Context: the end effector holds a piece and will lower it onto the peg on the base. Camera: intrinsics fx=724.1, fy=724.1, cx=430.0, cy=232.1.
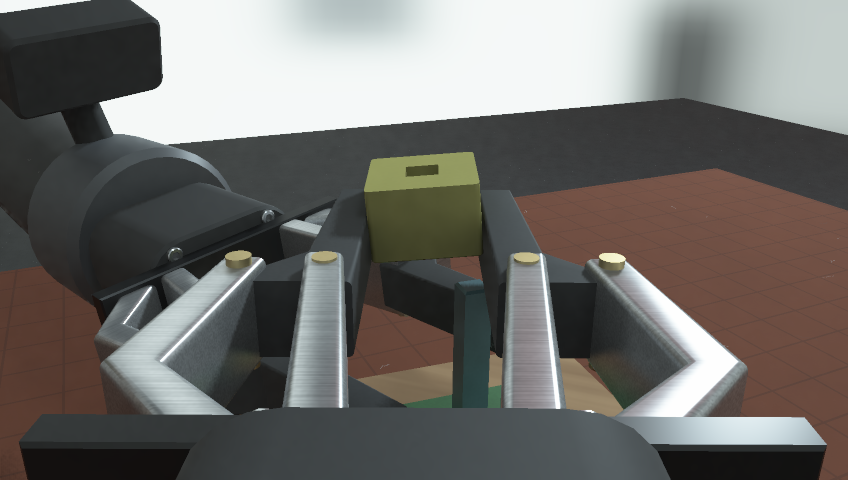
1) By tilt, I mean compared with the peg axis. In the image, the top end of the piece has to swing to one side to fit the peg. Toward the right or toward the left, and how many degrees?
Toward the right, 5°

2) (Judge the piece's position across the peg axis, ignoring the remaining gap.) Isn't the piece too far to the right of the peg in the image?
No

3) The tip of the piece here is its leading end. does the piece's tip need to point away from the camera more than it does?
no

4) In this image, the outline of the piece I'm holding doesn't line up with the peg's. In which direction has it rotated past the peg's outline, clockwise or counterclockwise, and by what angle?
Clockwise, 19°.
